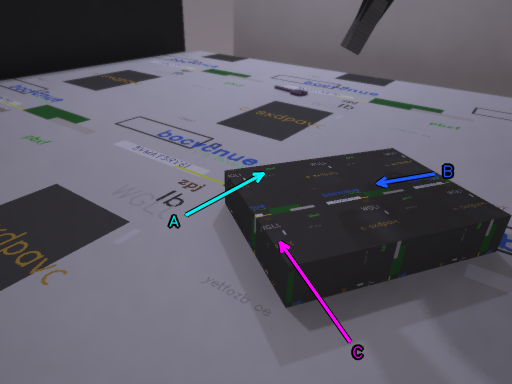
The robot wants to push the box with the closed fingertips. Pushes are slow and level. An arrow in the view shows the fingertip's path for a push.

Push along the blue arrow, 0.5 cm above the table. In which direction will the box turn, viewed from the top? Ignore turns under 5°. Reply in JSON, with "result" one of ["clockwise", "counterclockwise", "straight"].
{"result": "counterclockwise"}
